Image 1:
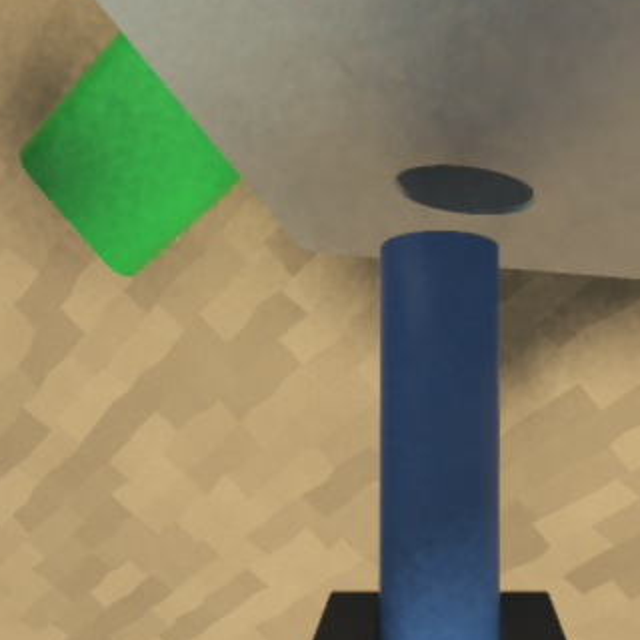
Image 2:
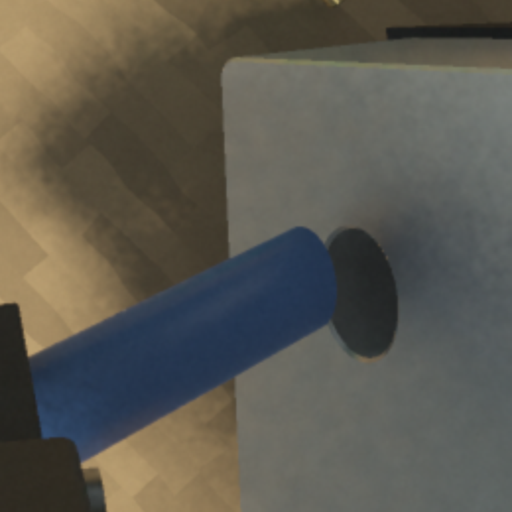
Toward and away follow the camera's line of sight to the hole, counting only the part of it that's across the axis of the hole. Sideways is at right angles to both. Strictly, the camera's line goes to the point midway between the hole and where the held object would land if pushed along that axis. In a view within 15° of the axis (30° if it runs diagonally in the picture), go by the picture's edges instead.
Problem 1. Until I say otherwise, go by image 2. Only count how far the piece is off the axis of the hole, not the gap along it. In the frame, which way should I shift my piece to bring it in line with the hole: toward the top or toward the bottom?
bottom
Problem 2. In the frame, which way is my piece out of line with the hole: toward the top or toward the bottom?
top
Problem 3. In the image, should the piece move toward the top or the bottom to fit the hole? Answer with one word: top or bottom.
bottom
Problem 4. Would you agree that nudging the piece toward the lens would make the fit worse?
No
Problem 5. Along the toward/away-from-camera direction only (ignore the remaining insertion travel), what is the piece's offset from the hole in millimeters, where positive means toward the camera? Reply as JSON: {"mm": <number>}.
{"mm": -1.5}
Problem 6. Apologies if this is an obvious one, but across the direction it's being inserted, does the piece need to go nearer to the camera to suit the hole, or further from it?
nearer
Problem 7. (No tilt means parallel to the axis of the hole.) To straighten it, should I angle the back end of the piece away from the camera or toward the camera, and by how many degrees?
Toward the camera, 5 degrees
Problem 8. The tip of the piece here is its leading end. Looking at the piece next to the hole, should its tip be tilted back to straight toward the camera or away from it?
Its tip should be tilted back away from the camera.
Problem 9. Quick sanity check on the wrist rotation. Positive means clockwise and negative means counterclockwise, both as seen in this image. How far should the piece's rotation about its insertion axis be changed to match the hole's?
-12°
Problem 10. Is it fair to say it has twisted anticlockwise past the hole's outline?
No
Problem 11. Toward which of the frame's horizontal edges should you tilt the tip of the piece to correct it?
Toward the bottom edge
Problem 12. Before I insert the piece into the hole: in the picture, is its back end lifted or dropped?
Dropped
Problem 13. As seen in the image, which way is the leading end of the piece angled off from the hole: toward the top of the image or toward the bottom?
top
